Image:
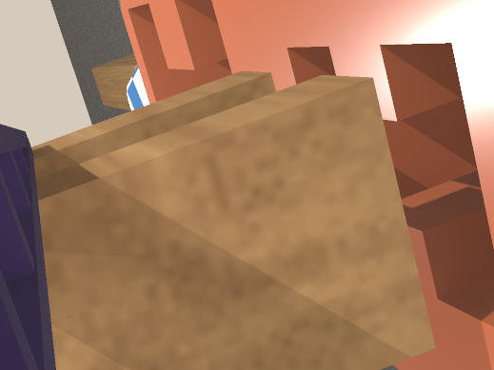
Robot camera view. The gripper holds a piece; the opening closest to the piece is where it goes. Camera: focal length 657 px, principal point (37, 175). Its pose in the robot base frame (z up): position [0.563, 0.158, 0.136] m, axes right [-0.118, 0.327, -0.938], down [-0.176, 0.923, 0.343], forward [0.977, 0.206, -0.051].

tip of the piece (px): (324, 189)
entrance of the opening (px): (382, 169)
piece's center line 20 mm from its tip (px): (208, 233)
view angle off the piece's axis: 65 degrees
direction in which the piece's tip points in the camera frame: [0.94, -0.34, 0.05]
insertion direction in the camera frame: [0.94, -0.34, 0.05]
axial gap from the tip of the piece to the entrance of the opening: 0.96 cm
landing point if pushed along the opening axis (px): (379, 169)

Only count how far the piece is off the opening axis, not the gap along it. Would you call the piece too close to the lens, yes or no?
No

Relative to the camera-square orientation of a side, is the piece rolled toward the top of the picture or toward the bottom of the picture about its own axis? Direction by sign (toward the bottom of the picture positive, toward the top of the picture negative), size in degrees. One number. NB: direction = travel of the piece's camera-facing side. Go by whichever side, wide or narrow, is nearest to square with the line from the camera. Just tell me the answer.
22

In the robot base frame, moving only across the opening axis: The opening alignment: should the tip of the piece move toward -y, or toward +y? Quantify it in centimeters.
0.00 cm

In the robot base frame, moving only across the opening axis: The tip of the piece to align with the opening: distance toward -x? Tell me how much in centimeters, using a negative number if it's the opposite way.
0.07

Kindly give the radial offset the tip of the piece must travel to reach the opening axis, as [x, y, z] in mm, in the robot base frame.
[-0.7, 0.0, 0.0]

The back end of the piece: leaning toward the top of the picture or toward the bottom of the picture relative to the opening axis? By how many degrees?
0 degrees

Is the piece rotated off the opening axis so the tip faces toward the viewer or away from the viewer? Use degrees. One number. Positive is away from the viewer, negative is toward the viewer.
0

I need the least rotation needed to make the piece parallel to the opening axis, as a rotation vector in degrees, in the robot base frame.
[0, 0, 0]

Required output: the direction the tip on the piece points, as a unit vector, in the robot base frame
[0.00, 0.00, -1.00]
